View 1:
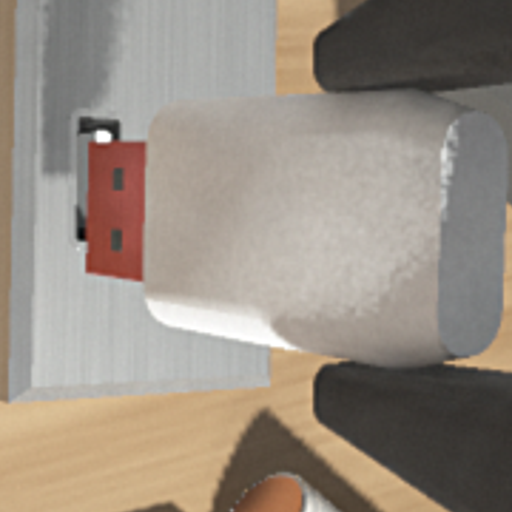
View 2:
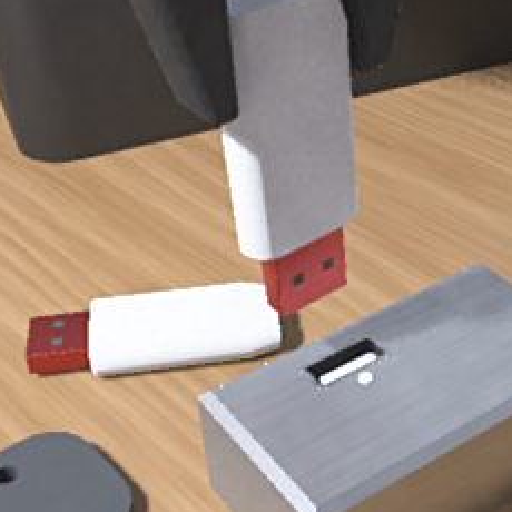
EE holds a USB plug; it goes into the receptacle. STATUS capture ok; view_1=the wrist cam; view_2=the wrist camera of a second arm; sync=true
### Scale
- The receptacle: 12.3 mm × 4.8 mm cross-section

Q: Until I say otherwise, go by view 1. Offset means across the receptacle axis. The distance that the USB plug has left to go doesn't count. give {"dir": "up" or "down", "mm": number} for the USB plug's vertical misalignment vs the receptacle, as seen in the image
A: {"dir": "down", "mm": 3}
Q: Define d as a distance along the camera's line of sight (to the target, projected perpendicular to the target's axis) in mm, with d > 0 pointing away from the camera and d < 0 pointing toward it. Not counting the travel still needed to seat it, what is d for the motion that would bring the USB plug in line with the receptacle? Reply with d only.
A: 5
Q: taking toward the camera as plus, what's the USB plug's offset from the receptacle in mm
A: +5 mm
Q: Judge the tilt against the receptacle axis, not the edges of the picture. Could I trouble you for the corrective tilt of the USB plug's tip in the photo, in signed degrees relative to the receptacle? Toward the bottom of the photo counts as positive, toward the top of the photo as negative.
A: +3°
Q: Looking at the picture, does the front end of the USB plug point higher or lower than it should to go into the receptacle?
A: higher
